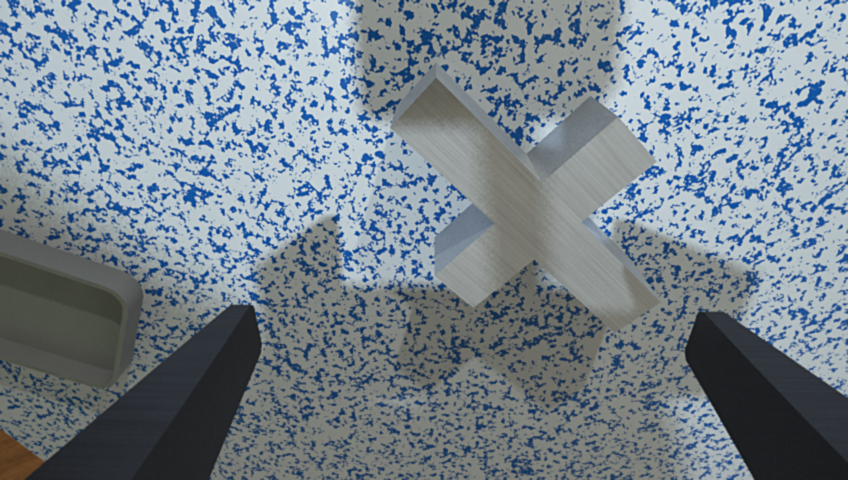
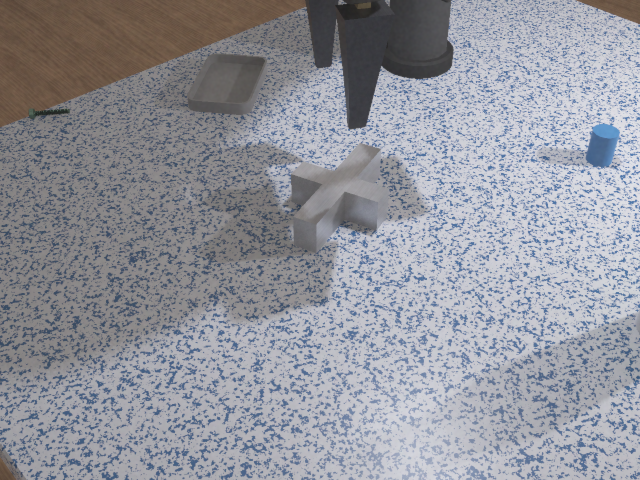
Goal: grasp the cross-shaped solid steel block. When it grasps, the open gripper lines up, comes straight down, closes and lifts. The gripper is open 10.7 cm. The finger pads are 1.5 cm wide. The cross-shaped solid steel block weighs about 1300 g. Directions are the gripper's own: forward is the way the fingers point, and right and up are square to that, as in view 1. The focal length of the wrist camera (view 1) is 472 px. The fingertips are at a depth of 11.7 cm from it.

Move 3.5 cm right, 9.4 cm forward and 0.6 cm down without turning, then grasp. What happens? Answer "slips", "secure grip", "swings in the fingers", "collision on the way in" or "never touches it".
secure grip
